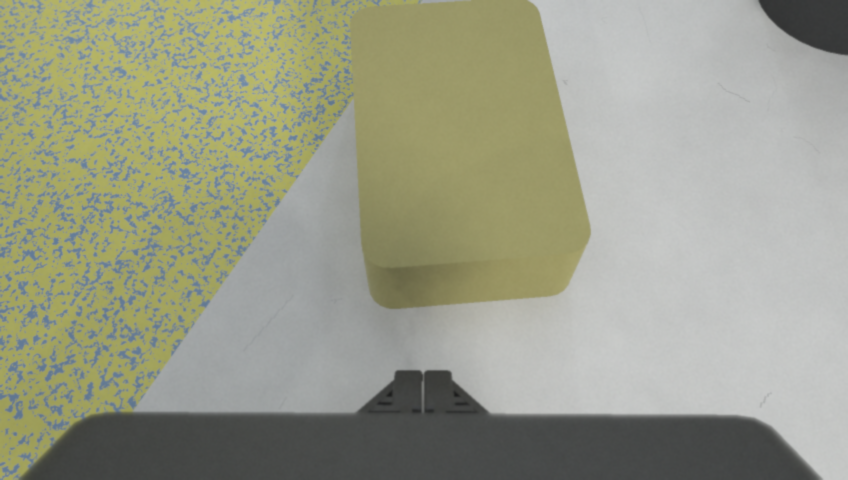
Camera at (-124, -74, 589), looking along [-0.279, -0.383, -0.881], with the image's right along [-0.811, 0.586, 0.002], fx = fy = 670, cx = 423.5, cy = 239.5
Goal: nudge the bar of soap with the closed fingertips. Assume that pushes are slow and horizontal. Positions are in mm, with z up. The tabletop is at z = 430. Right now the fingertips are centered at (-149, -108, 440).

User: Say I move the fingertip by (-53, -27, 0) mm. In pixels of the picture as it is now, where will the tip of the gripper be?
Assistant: (528, 189)

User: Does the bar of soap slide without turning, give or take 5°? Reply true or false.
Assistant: false

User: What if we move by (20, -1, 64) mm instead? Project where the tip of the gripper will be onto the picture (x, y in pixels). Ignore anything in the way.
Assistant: (301, 330)
